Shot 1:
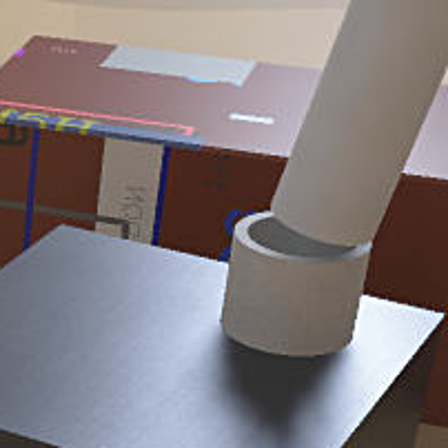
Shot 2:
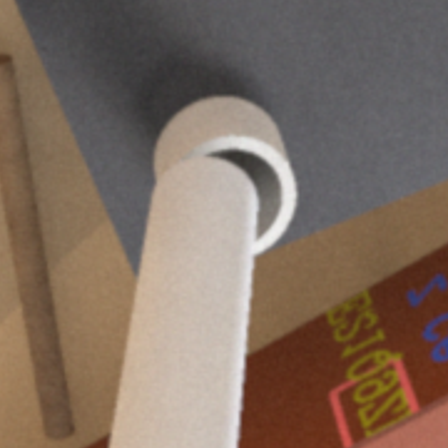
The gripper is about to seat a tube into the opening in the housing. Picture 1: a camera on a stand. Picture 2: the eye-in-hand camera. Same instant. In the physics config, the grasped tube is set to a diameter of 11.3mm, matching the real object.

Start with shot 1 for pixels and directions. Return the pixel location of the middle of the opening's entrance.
[302, 235]
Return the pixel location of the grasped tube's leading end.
[322, 220]
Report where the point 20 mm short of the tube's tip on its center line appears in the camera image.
[395, 43]
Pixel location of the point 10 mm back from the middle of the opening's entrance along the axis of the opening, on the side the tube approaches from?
[318, 148]
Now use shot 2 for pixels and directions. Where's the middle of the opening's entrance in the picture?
[228, 200]
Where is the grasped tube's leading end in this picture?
[204, 204]
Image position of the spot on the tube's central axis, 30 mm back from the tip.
[183, 370]
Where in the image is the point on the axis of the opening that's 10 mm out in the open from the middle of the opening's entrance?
[238, 241]
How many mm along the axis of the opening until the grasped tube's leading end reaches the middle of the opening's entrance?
3.1 mm
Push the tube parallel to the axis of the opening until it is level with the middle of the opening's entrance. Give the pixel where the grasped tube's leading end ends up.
[201, 192]
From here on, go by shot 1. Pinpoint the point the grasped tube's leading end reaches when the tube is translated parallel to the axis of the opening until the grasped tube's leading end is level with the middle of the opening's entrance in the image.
[317, 246]
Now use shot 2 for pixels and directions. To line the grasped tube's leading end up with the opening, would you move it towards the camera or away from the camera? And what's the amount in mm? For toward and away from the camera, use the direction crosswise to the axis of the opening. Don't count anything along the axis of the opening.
away, 1.7 mm
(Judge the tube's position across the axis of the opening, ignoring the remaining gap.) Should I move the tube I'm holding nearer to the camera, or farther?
I should move it farther.
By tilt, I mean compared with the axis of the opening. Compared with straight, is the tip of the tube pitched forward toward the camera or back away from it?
The tip is pitched forward toward the camera.
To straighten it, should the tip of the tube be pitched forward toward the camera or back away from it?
The tip should be pitched back away from the camera.
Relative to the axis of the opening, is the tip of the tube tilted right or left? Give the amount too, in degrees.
right, 10.3°
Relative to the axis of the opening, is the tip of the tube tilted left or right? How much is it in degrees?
right, 10.3°
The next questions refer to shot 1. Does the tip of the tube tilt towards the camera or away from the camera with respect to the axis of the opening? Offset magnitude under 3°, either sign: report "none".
none
